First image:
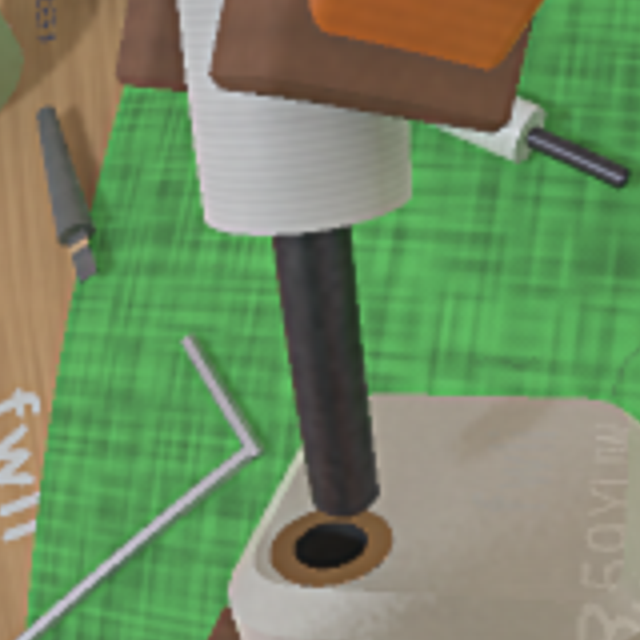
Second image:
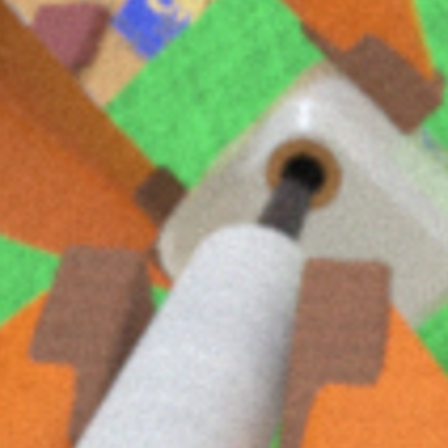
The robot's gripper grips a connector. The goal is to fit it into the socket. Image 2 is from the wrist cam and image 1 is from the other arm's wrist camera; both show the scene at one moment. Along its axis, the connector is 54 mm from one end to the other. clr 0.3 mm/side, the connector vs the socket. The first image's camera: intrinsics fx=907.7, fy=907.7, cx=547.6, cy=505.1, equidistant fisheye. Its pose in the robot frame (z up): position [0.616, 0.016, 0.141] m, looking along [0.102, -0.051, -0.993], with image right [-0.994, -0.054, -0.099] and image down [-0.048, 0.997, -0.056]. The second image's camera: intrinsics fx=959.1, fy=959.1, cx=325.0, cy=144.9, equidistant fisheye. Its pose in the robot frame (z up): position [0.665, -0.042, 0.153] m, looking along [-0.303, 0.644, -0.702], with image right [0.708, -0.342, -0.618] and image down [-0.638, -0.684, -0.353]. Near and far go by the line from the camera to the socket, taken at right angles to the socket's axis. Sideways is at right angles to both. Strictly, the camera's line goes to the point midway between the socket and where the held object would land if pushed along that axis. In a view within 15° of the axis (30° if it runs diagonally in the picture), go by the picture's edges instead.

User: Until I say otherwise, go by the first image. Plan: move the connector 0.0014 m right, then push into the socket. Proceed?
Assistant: No. That move goes the wrong way. Move the connector 0.0014 m left. Then push it straight in.
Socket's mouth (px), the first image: [330, 545]
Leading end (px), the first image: [346, 503]
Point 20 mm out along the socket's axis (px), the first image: [271, 222]
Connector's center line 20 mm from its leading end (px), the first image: [304, 161]
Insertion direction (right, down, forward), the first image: [0.02, 0.80, 0.60]
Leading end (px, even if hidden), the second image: [292, 197]
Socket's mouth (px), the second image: [303, 175]
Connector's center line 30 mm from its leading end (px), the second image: [214, 369]
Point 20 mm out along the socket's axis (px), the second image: [262, 261]
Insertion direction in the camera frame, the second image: [0.13, -0.30, 0.94]
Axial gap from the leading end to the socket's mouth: 0.0028 m
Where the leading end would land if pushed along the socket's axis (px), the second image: [297, 187]
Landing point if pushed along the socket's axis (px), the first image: [354, 541]
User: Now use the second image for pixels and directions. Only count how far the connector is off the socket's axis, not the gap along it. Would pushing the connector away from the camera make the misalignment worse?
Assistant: Yes
